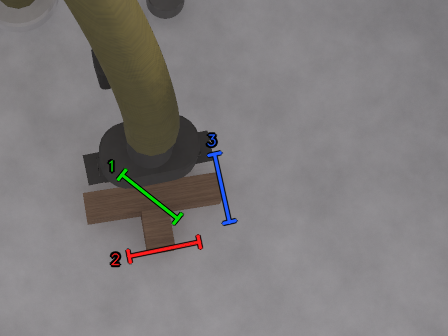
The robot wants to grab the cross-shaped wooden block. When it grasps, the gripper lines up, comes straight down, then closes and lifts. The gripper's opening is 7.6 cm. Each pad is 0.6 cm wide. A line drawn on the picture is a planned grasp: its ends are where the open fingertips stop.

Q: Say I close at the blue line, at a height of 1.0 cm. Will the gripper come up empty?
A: Yes
